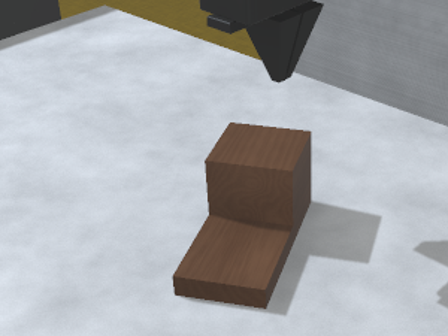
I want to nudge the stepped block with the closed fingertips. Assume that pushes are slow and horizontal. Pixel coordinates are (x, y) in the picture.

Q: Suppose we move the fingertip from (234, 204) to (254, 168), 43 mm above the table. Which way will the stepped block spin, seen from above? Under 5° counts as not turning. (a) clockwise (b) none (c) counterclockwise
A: b
